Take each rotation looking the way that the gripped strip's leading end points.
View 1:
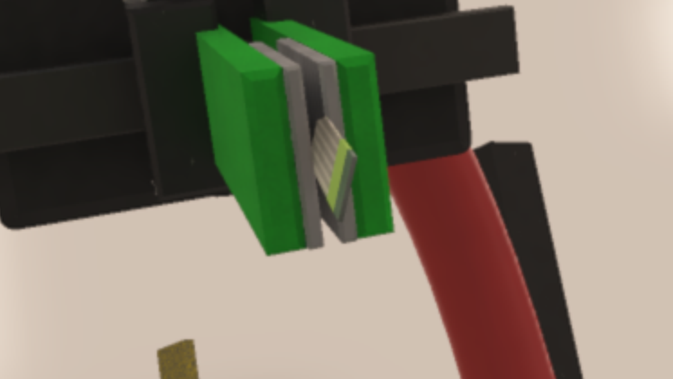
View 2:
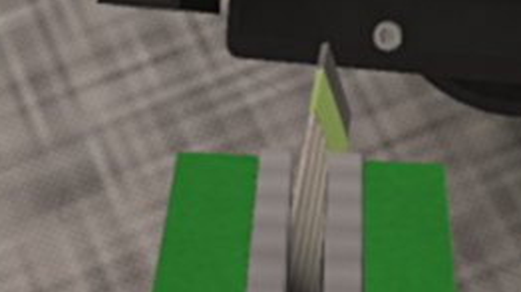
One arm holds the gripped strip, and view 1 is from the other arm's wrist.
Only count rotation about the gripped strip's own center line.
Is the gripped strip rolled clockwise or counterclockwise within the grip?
counterclockwise
